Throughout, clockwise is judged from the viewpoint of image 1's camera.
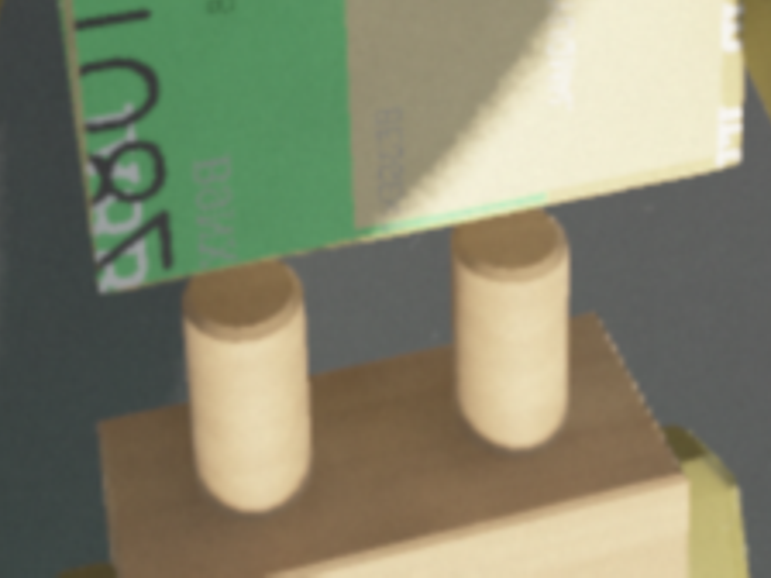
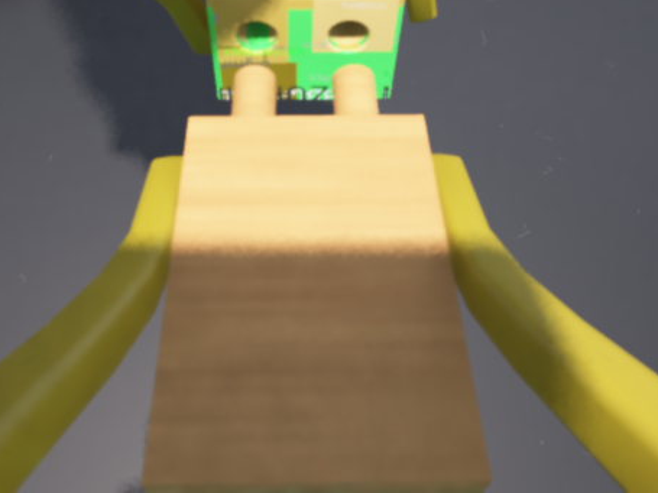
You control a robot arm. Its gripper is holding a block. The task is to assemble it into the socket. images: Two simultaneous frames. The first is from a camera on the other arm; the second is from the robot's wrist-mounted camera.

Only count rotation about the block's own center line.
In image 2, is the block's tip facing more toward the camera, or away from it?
Away
